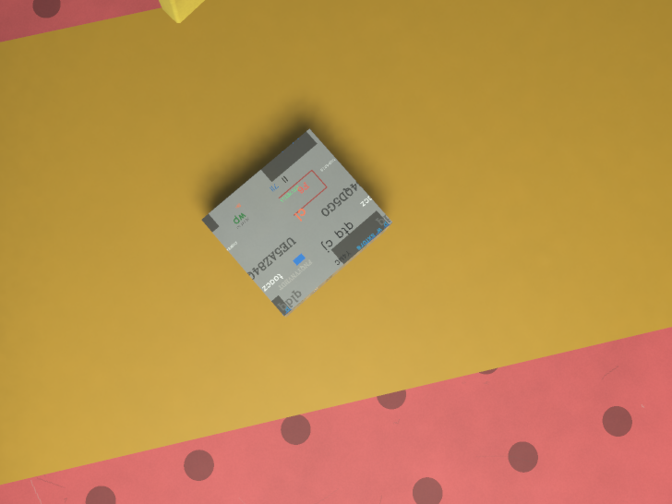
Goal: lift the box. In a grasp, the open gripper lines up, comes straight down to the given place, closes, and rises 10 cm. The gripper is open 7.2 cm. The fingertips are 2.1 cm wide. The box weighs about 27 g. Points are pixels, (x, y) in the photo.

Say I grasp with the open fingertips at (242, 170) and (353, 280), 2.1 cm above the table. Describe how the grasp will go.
It's held firmly, and lifts cleanly.
